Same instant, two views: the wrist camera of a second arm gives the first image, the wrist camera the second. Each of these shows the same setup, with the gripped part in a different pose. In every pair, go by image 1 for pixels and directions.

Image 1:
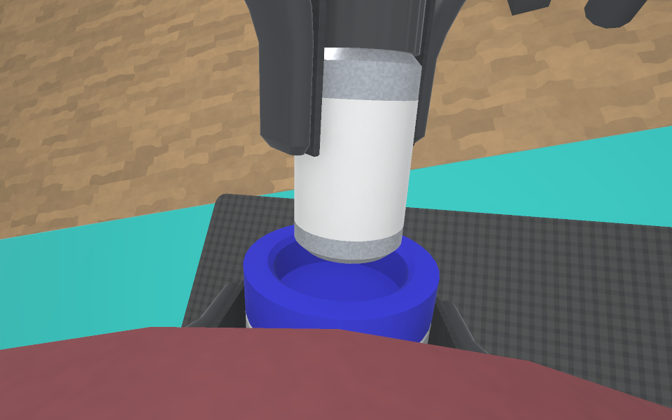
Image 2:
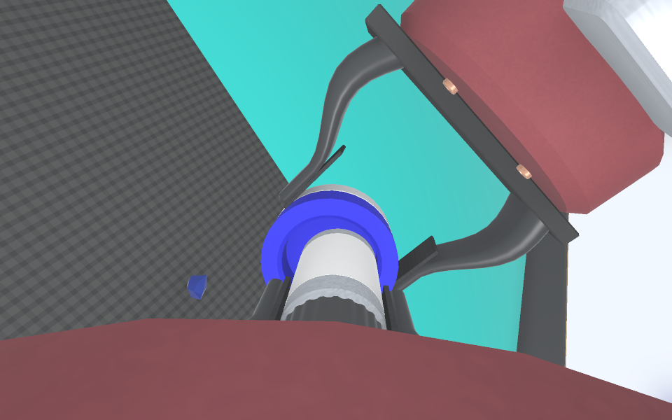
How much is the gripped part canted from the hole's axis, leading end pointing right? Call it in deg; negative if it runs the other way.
1
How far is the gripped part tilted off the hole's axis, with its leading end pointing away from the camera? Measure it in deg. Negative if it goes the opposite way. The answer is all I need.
-1
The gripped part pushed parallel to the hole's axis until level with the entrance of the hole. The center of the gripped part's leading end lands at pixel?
(345, 270)

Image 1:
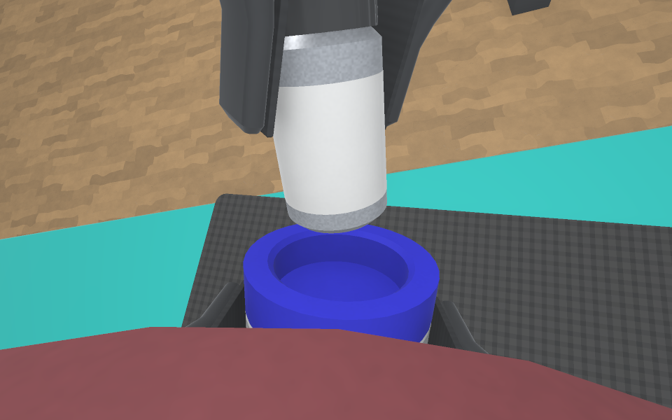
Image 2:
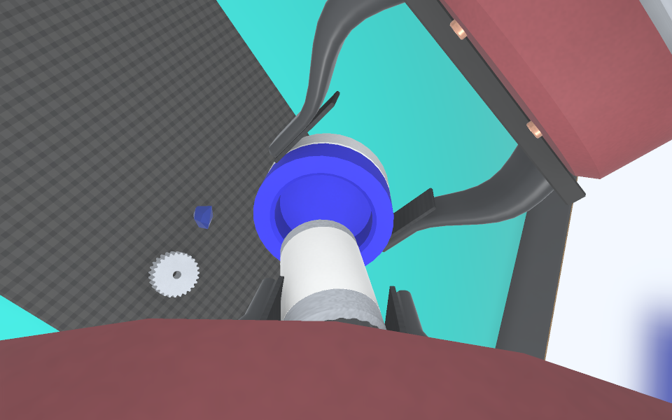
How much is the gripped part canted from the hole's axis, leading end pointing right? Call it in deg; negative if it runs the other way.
8
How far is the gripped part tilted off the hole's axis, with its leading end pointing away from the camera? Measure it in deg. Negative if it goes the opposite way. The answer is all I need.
8
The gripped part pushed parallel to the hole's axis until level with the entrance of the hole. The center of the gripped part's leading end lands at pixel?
(335, 253)

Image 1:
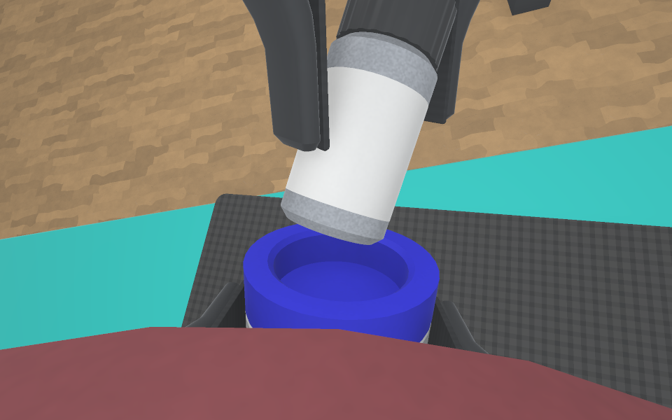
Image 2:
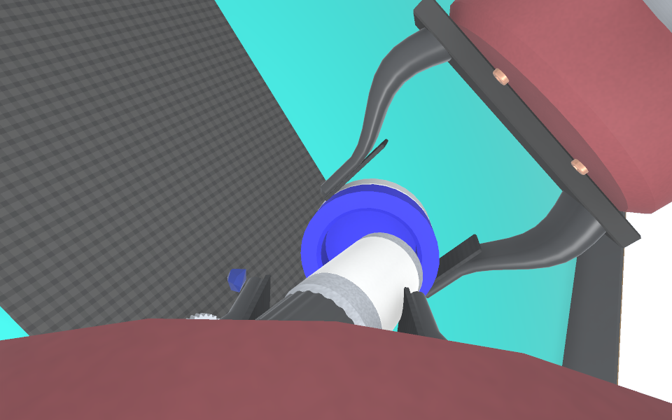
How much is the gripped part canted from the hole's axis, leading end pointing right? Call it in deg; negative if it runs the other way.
-15
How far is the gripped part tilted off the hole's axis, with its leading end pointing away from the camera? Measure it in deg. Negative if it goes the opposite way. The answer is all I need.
-17
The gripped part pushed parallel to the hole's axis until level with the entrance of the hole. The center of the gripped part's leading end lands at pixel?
(327, 269)

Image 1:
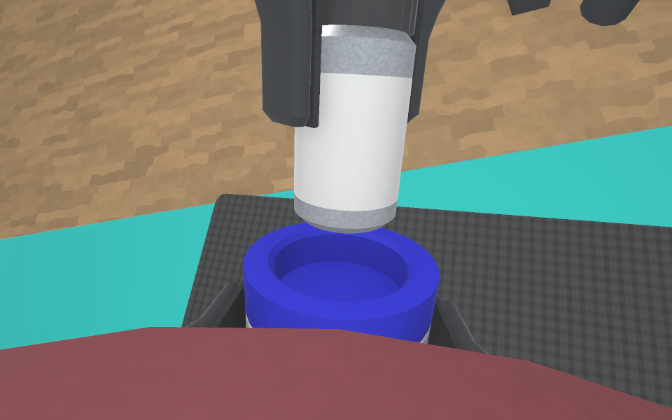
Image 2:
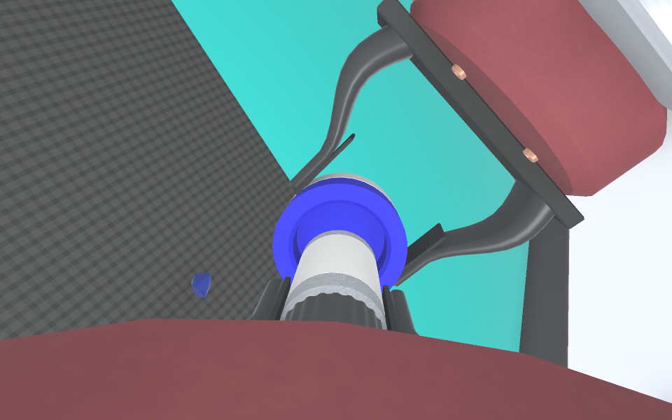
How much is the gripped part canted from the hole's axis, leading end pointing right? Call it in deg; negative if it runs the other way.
0
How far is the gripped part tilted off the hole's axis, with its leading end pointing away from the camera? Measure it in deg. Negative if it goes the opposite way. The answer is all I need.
0
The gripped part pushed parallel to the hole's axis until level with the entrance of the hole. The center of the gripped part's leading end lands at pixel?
(341, 257)

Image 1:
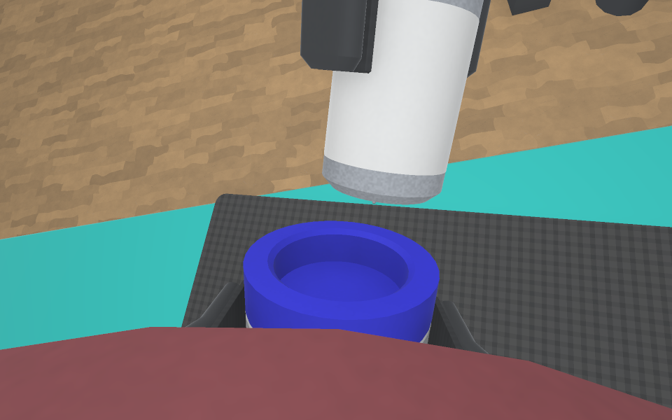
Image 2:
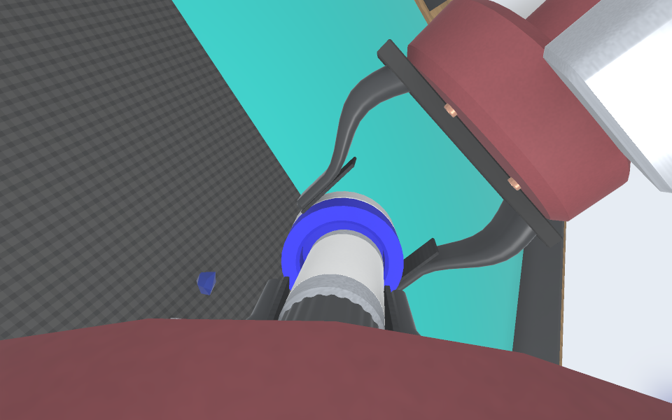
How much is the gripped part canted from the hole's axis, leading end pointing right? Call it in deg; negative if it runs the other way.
-4
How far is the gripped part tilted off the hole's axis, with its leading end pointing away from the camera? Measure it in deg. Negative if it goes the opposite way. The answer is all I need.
-3
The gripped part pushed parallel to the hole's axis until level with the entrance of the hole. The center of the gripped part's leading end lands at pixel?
(370, 279)

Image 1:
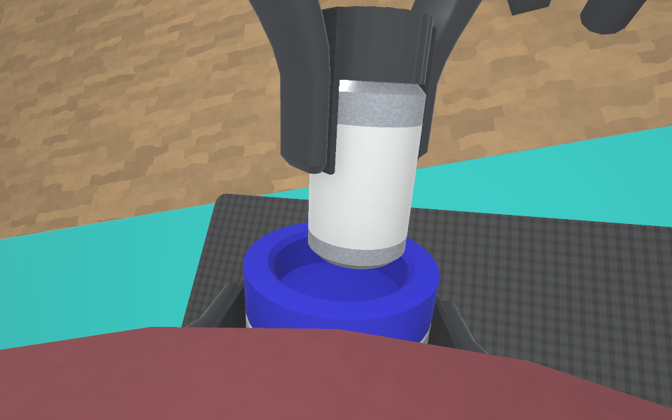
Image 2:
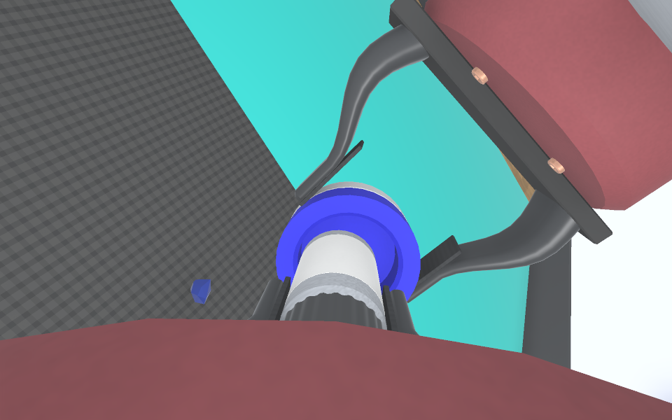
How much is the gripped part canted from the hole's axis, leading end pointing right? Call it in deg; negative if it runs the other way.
0
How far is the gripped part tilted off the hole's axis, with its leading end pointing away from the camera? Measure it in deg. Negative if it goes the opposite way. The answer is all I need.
0
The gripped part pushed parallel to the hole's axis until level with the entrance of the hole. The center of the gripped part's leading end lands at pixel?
(355, 257)
